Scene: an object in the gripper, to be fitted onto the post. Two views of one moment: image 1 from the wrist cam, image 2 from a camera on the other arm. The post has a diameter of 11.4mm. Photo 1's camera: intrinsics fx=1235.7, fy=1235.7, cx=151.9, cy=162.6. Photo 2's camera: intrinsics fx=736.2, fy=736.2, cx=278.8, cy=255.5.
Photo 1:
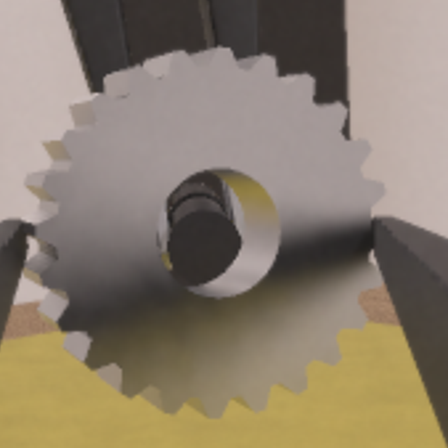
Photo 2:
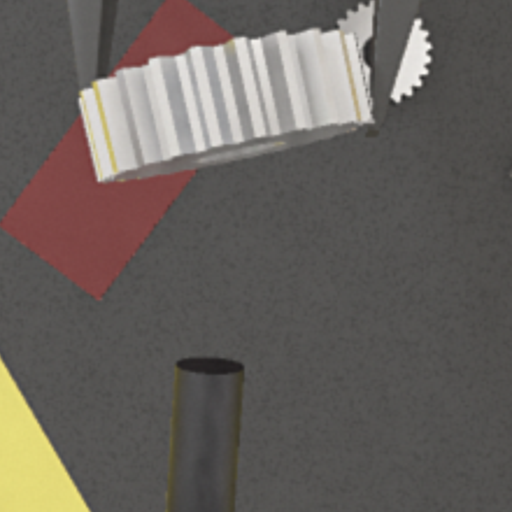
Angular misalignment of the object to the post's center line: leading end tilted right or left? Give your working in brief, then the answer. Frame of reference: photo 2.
Leading end at (237, 152)
10 mm back along its center line: (223, 87)
If it were straight, that would be at (242, 85)
The difference has a component of 19.1 px left
At about 6.68 px/mm, that's 19.1 / 6.68 = 2.9 mm
Its tail end leans asin(2.9 / 10) = 17° that way, so its leading end points right
Final answer: Right
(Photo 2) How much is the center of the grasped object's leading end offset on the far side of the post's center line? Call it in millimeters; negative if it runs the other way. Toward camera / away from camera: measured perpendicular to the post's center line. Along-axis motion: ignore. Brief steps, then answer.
Leading end at (237, 152), post at (210, 365)
Gap along the axis ≈ 34.4 mm
Pushed straight on, it lands at (222, 374)
Its miss has a component of 8.5 px closer to the camera
Scale that way ≈ 1.6 px/mm
Offset = 8.5 / 1.6 = 5.3 mm
Final answer: -5.3
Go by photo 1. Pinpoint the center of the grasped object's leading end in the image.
(188, 227)
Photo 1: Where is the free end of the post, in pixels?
(204, 247)
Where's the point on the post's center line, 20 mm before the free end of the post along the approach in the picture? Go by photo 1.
(207, 258)
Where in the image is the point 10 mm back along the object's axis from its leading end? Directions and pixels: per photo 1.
(213, 231)
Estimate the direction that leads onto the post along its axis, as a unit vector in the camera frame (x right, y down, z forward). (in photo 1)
[0.03, 0.00, 1.00]
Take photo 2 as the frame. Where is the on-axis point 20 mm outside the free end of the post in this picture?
(218, 243)
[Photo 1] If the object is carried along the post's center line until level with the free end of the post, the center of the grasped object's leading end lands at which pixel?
(187, 214)
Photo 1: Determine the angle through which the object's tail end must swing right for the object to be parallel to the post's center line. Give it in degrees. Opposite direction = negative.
-17
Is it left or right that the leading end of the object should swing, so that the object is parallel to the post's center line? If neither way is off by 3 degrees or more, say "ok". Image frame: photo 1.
Right
